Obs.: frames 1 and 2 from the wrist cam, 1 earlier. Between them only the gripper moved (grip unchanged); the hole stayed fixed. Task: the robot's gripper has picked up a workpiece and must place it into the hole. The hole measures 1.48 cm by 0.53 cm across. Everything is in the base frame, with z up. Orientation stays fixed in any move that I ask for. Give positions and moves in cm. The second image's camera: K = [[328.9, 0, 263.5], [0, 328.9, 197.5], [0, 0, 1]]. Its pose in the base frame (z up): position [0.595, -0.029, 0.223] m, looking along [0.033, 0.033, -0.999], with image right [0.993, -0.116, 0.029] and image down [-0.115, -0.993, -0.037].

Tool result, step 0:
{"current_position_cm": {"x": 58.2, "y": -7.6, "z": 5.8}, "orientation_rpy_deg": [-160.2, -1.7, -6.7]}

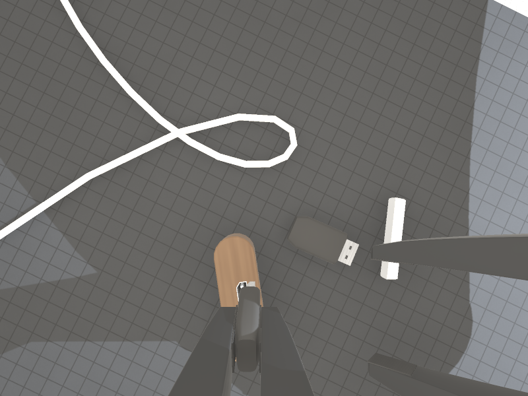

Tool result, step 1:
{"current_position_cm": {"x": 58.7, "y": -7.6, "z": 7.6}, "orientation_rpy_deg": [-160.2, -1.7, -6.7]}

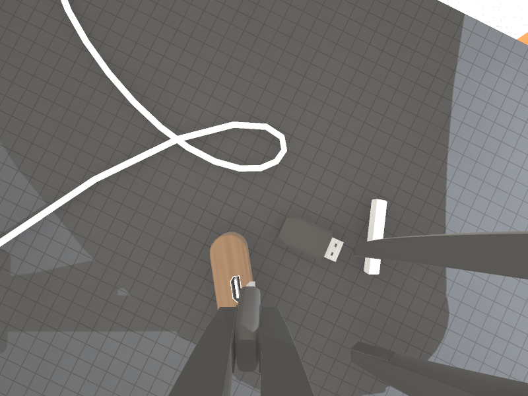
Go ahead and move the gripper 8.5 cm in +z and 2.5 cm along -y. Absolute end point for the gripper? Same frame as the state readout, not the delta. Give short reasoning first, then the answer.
Now at {"x": 58.7, "y": -7.6, "z": 7.6}
Move by {"x": 0.0, "y": -2.5, "z": 8.5}
x: 58.7 + 0.0 = 58.7
y: -7.6 - 2.5 = -10.1
z: 7.6 + 8.5 = 16.1
Answer: {"x": 58.7, "y": -10.1, "z": 16.1}
